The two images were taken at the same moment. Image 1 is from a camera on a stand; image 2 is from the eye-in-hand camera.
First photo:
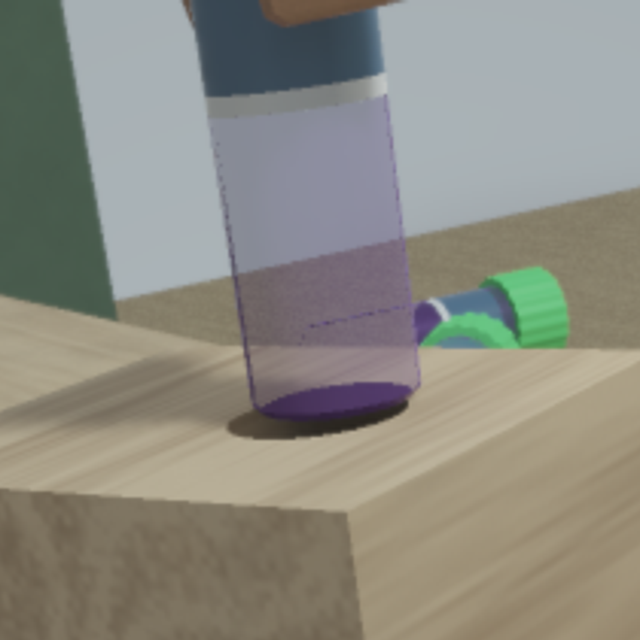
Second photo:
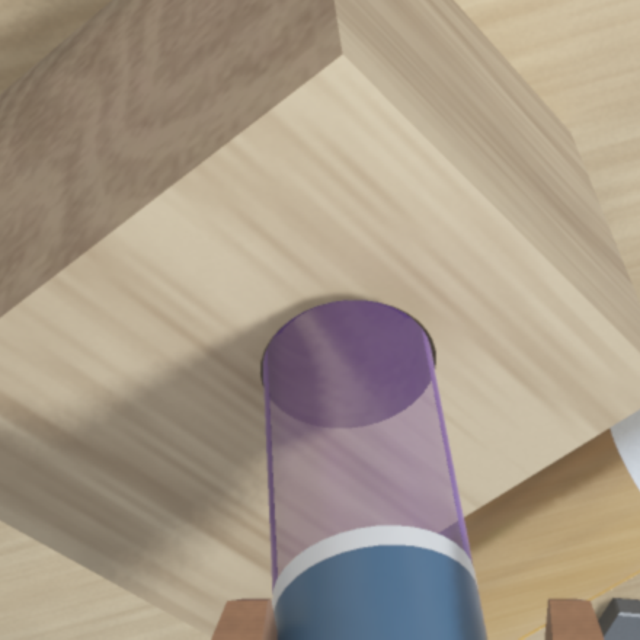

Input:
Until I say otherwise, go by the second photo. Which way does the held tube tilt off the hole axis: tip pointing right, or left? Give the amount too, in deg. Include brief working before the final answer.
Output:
Tip at (347,357)
30 mm back along its center line: (372,572)
If it were straight, that would be at (372,572)
The difference has a component of 0.0 px left
At about 10.44 px/mm, that's 0.0 / 10.44 = 0.0 mm
Its rear end leans asin(0.0 / 30) = 0° that way
=> 0°
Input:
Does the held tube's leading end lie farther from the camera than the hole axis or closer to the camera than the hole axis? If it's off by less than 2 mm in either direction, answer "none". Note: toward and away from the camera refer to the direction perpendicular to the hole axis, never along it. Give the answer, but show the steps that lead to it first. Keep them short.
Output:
The second photo: tip at (347,357), hole at (349,367)
The first photo: tip at (337,400), hole at (317,415)
Let g be the gap along the axis, d the offset away from the second photo's camera, and s the offset to the right in the second photo
s ≈ -0.1 mm
In the second photo it looks -1.1 mm out along the axis: 0.7 g + 0.72 d = -1.1
In the first photo it looks 1.3 mm out along the axis: 0.98 g - 0.07 d - 0.21 s = 1.3
Solving: g = 1.1 mm, d = -2.6 mm
=> Closer
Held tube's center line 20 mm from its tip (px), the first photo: (313,220)
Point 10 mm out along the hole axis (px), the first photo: (305,326)
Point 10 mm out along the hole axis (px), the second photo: (356,429)
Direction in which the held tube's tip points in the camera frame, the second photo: [-0.15, -0.60, 0.78]
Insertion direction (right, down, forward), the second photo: [-0.15, -0.60, 0.78]
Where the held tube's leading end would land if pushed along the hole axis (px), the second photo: (346,351)
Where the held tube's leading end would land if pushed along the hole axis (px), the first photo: (338,410)
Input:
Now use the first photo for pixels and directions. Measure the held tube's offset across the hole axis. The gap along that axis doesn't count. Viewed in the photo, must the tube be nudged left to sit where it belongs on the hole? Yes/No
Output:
Yes
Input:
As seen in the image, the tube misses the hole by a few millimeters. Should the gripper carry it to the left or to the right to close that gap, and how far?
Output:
To the left, 2.5 mm
